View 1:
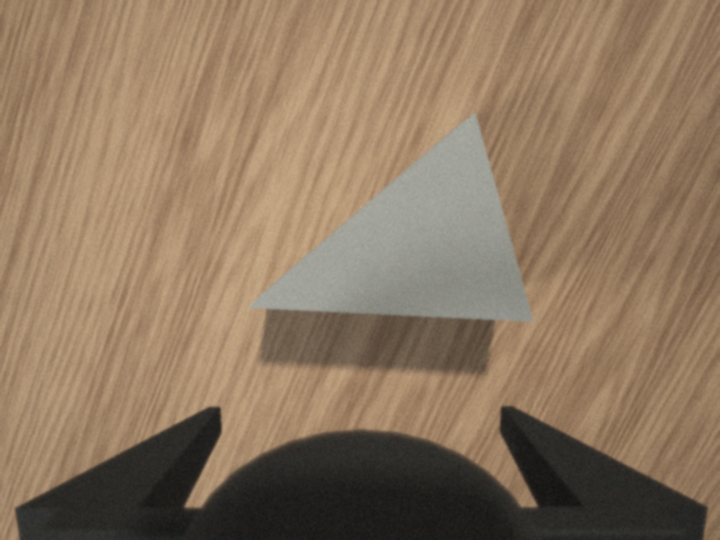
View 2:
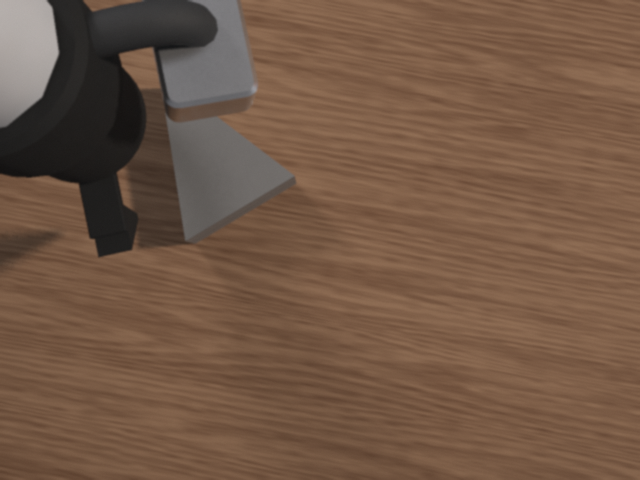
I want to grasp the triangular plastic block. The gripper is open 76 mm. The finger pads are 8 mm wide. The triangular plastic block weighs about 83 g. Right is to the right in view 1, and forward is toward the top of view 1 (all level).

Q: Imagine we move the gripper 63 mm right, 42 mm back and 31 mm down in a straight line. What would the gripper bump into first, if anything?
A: Nothing
